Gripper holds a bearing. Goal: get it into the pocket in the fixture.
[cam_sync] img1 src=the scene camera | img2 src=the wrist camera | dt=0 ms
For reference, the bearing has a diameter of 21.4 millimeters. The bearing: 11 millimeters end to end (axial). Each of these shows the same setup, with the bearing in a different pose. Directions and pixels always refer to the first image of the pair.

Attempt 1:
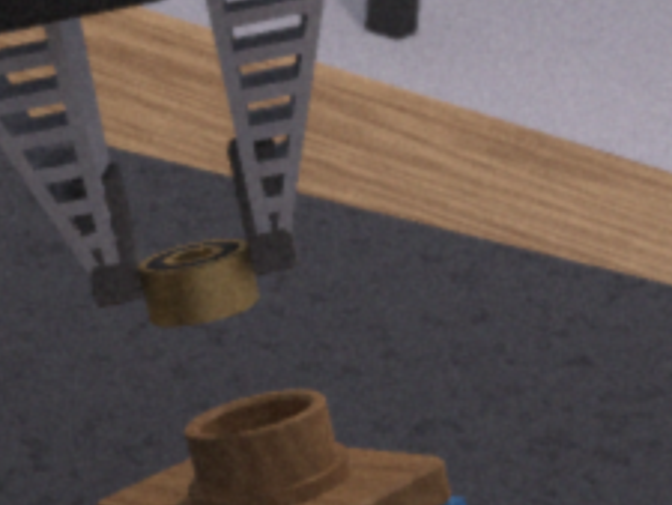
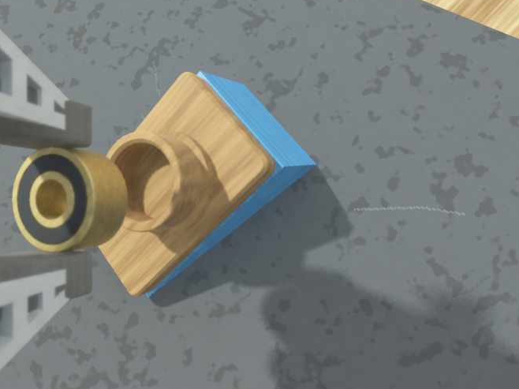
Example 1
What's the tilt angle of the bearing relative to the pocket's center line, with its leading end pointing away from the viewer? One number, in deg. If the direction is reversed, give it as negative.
4.3

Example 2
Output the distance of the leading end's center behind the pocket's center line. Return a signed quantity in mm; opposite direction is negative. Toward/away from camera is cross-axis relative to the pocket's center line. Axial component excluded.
-4

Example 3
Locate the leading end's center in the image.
x=204, y=307

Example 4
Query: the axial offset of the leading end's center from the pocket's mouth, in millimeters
23 mm

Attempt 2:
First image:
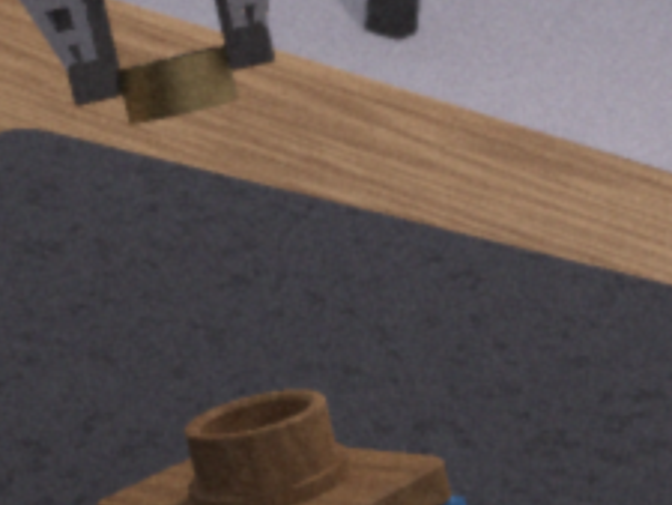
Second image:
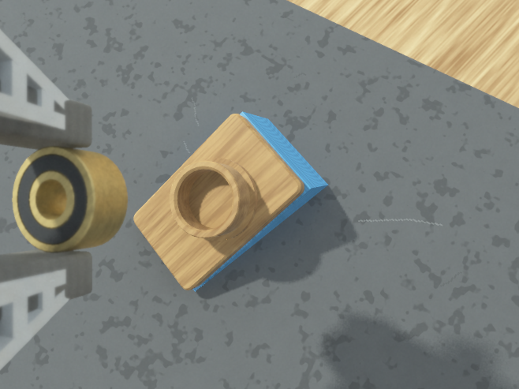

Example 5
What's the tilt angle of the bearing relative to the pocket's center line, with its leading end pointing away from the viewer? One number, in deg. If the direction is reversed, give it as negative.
0.0

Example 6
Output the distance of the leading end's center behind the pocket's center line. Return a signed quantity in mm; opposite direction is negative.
0

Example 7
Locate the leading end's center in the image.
x=183, y=111

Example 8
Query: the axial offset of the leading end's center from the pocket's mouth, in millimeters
60 mm

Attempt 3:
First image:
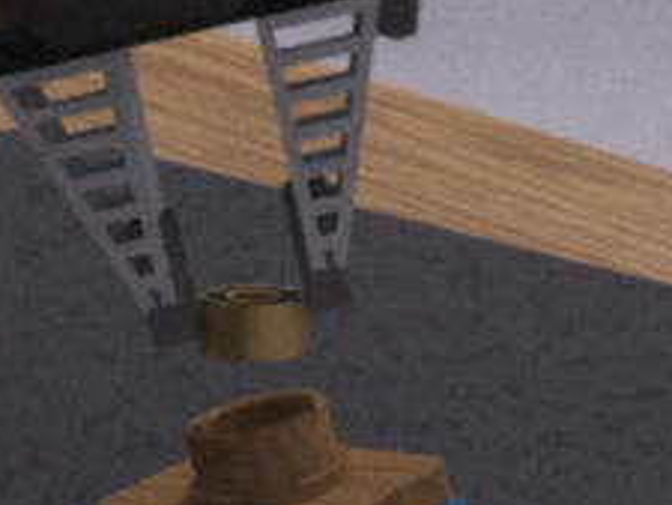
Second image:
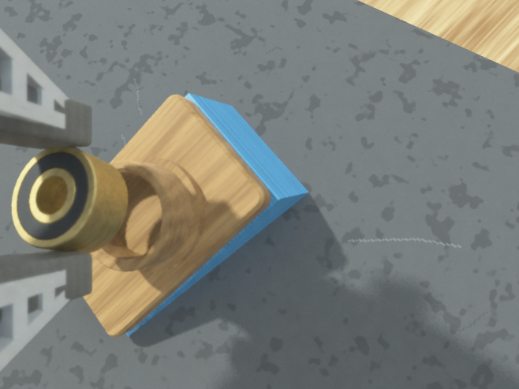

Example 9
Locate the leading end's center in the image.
x=253, y=348

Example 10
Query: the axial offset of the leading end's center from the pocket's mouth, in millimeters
12 mm

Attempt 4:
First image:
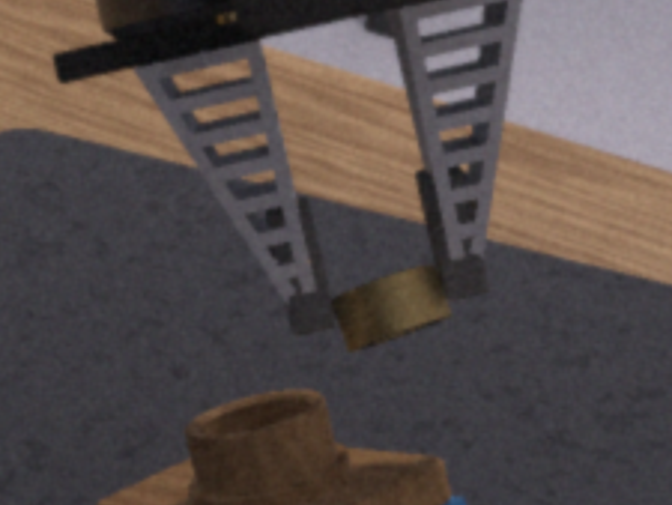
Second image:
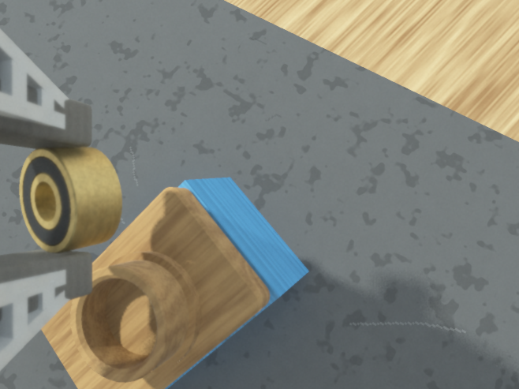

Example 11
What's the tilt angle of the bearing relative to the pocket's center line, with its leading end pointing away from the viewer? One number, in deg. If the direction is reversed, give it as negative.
-16.2

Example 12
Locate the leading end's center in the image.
x=400, y=334

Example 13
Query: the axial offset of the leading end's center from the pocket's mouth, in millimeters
9 mm
